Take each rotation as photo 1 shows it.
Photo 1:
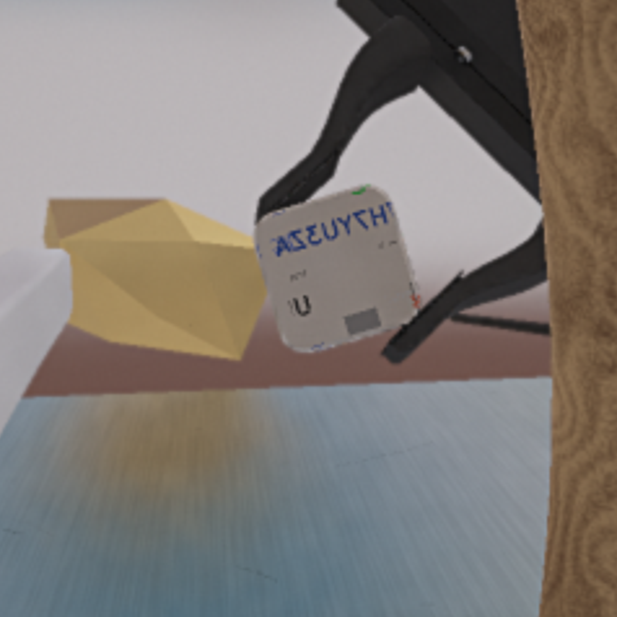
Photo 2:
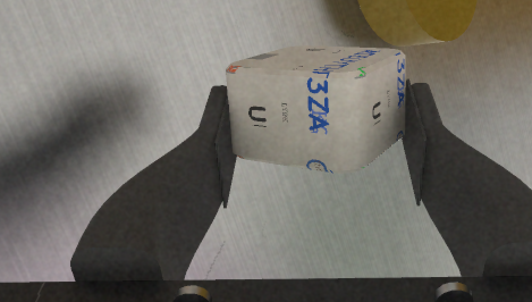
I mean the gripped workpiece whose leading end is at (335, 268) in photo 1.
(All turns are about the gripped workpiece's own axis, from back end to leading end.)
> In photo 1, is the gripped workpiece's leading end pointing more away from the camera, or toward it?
toward
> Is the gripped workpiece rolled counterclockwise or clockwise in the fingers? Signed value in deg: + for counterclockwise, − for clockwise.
-28.3
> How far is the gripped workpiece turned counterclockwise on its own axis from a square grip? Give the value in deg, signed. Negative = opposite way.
-28.3
